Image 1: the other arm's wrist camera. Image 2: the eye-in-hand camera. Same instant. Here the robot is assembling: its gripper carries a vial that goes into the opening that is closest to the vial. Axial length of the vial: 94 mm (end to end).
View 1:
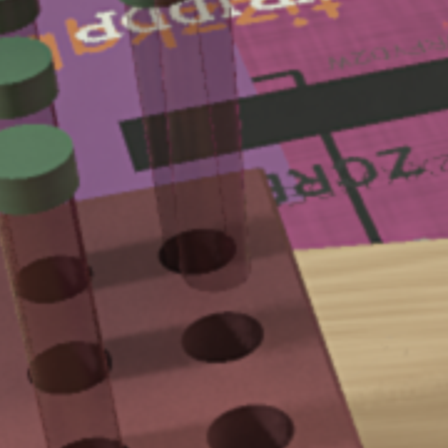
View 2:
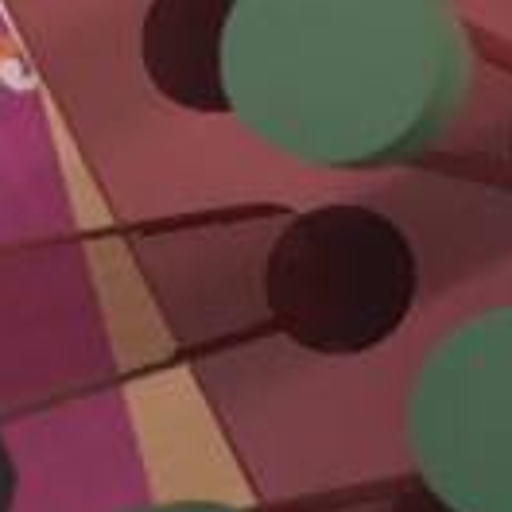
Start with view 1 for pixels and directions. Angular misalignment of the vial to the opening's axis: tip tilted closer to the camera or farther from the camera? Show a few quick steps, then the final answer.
If it were straight, the vial would be seen about 54° from end-on
It's seen about 61° from end-on
Its rear end leans 61 - 54 = 7° farther from the camera, so its tip points closer to the camera
=> Closer

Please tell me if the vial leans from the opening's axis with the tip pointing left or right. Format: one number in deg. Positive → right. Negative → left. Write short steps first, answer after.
Tip at (216, 276)
30 mm back along its center line: (200, 85)
If it were straight, that would be at (190, 99)
The difference has a component of 11.3 px right
At about 7.41 px/mm, that's 11.3 / 7.41 = 1.5 mm
Its rear end leans asin(1.5 / 30) = 3° that way, so its tip points left
=> -3
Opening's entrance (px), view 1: (222, 337)
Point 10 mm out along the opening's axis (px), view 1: (214, 283)
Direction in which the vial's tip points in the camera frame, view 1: [0.01, 0.87, 0.50]
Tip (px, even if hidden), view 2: (268, 267)
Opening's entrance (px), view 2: (340, 279)
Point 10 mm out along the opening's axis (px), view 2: (288, 275)
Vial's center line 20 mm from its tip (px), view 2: (135, 299)
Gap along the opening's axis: 11.8 mm
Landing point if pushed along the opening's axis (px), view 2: (331, 272)
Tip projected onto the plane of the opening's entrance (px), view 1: (226, 340)

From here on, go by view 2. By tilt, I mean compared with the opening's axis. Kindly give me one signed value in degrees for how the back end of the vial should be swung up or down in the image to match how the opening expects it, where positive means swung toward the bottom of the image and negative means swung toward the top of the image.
-8°

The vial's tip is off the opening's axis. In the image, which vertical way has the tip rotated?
Up

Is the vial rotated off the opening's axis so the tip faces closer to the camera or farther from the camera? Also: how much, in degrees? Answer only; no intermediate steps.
1° farther
